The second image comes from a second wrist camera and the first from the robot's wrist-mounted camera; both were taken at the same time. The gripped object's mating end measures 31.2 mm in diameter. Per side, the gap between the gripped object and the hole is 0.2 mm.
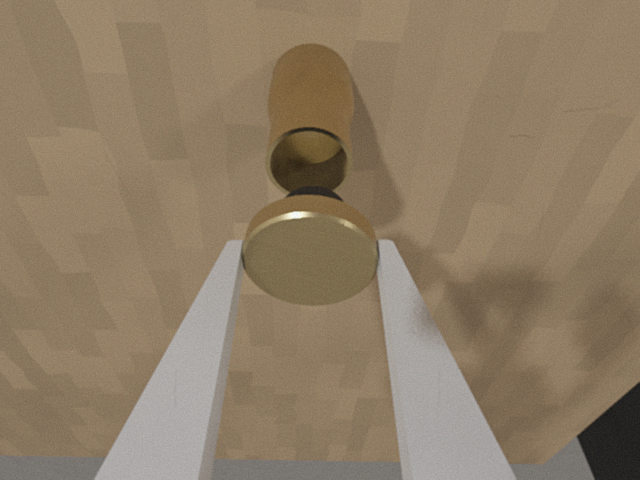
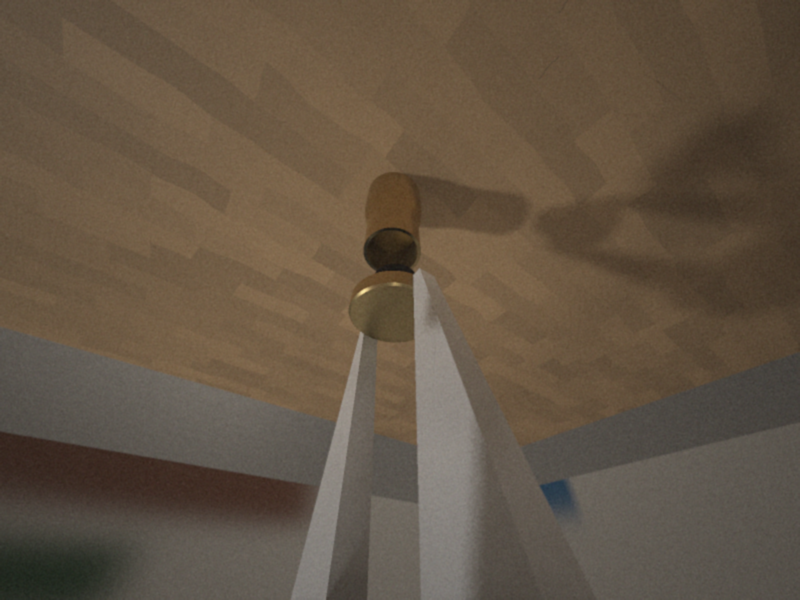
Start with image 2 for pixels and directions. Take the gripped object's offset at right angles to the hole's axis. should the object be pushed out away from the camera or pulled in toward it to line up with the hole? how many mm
pushed out away from the camera, 1.0 mm

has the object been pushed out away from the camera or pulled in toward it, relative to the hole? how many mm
pulled in toward the camera, 1.0 mm

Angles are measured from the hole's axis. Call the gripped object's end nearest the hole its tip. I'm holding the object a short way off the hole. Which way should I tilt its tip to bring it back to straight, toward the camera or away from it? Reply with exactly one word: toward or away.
away

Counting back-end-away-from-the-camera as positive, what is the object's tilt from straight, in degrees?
2 degrees

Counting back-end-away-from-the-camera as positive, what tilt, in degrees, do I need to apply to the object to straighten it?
-2 degrees

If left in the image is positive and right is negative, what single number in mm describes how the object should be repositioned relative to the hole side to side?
+2.1 mm

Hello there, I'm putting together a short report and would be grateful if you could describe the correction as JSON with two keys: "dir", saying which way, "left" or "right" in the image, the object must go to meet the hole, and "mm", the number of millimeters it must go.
{"dir": "left", "mm": 2.1}
